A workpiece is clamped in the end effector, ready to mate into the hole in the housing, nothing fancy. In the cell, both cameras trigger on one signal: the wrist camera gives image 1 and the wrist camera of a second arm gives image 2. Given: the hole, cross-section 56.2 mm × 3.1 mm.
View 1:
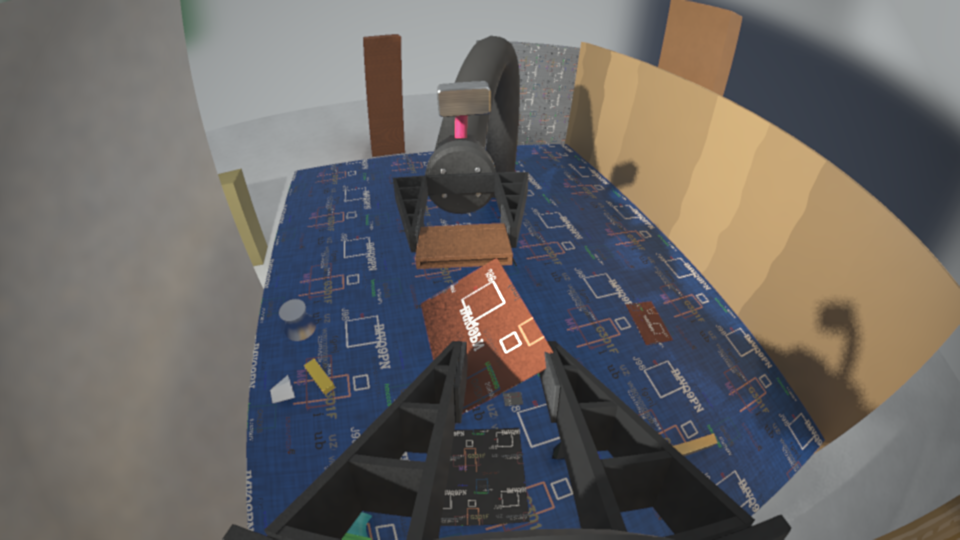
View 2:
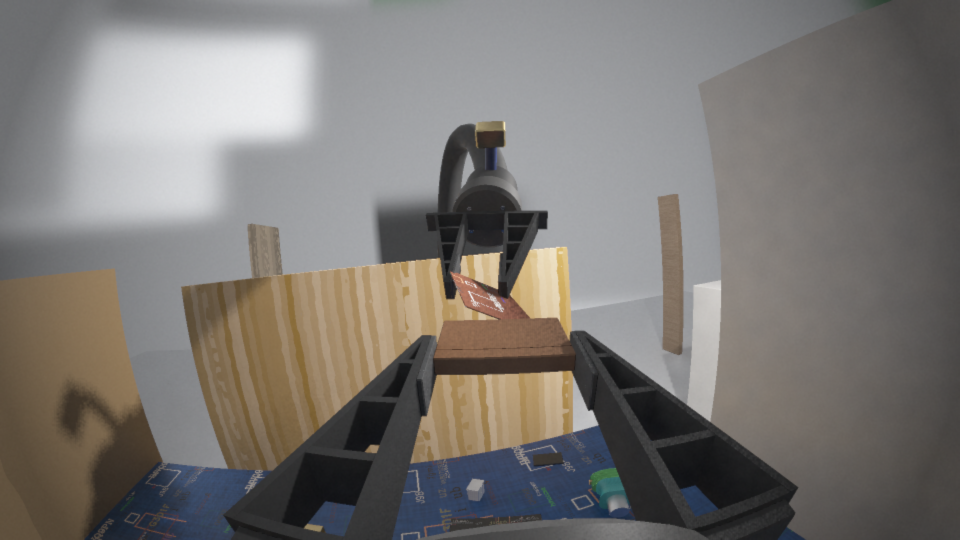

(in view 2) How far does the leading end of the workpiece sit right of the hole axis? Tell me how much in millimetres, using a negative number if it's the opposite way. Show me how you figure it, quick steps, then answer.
Tip at (507, 321), hole at (501, 326)
Gap along the axis ≈ 15.8 mm
Pushed straight in, it lands at (508, 332)
Its miss has a component of 6.7 px right
Scale that way ≈ 1.84 px/mm
Offset = 6.7 / 1.84 = 3.6 mm
Answer: 3.6
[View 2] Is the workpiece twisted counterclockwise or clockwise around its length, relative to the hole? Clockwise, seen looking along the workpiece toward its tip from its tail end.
counterclockwise
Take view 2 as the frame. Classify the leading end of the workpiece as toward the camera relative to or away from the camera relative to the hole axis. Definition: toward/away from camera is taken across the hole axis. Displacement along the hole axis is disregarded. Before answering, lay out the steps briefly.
View 2: tip at (507, 321), hole at (501, 326)
View 1: tip at (458, 281), hole at (464, 261)
Let g be the gap along the axis, d the offset away from view 2's camera, and s the offset to the right in view 2
s ≈ 3.6 mm
In view 2 it looks 2.3 mm out along the axis: 0.39 g - 0.92 d + 0.02 s = 2.3
In view 1 it looks 11.7 mm out along the axis: 0.53 g + 0.84 d - 0.09 s = 11.7
Solving: g = 15.9 mm, d = 4.3 mm
Answer: away
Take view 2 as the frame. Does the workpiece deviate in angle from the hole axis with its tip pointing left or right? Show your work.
Tip at (507, 321)
50 mm back along its center line: (489, 296)
If it were straight, that would be at (503, 295)
The difference has a component of 14.0 px left
At about 1.39 px/mm, that's 14.0 / 1.39 = 10.1 mm
Its tail end leans asin(10.1 / 50) = 12° that way, so its tip points right
Answer: right
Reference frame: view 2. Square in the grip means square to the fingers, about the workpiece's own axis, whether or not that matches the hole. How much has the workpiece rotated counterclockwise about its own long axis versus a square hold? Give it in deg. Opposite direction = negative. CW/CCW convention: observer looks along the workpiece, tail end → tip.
27
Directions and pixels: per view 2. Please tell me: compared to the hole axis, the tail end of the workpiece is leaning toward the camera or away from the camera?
toward
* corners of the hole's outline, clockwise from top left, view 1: (419, 261), (508, 257), (508, 261), (420, 265)
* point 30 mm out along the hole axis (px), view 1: (465, 290)
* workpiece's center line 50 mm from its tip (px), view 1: (480, 337)
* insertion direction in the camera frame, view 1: [-0.06, -0.55, 0.83]
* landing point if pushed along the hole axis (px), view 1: (458, 267)
